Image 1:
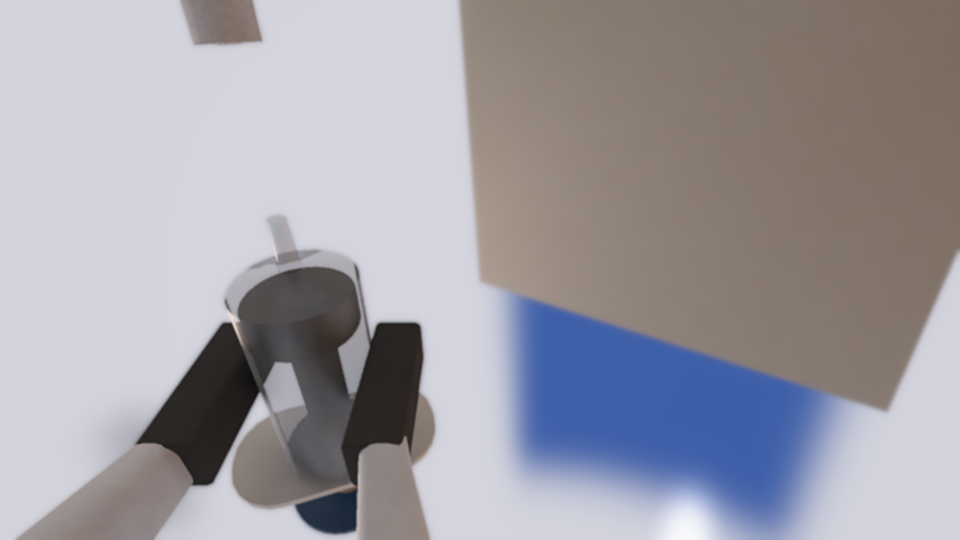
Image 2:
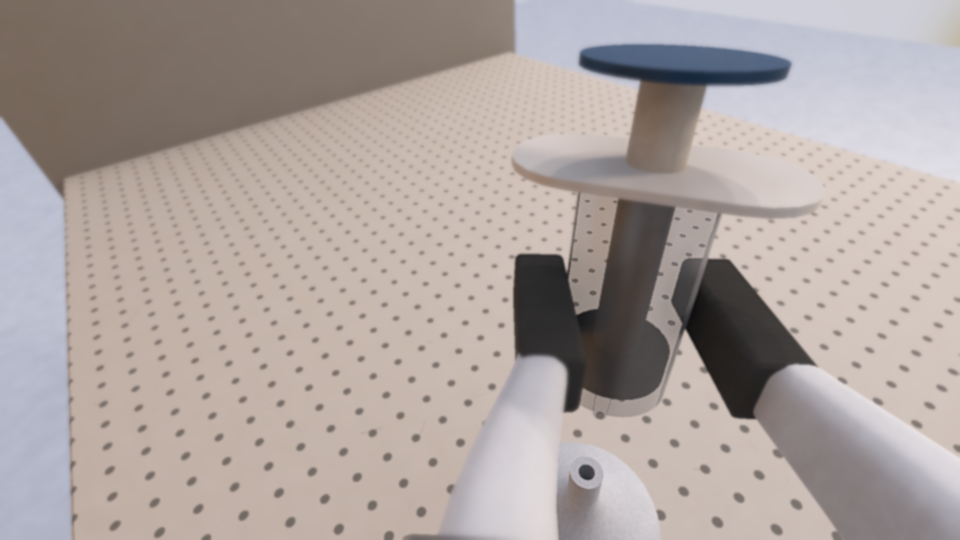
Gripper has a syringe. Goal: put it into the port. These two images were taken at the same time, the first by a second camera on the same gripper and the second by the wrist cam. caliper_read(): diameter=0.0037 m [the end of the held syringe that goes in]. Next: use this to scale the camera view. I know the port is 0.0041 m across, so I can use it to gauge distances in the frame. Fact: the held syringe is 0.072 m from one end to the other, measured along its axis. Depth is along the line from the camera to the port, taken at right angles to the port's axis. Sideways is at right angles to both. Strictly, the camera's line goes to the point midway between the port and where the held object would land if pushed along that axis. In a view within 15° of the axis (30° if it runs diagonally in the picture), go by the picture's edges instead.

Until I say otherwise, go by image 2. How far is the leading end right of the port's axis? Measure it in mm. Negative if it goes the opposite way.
0.4

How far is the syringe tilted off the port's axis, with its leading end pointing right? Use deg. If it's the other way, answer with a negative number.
-1

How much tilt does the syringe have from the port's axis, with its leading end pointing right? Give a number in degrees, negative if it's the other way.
-1

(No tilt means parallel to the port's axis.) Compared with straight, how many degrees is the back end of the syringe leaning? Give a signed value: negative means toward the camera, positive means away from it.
+9°

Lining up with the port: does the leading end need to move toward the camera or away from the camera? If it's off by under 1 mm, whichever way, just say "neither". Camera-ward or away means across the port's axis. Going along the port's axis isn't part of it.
Toward

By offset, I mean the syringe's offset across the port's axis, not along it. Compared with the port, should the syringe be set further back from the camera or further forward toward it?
Further forward
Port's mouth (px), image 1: (229,44)
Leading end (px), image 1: (276,218)
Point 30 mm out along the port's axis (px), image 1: (287,252)
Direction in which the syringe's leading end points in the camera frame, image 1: [0.00, -0.83, -0.56]
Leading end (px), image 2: (599,414)
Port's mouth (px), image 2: (586,472)
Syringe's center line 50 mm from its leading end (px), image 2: (645,204)
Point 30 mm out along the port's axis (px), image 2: (599,404)
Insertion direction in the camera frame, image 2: [0.06, 0.76, 0.64]
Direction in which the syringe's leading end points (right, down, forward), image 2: [-0.01, 0.84, 0.54]
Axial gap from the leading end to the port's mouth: 24.5 mm
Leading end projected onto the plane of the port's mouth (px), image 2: (589,468)
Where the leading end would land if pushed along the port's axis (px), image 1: (227,44)
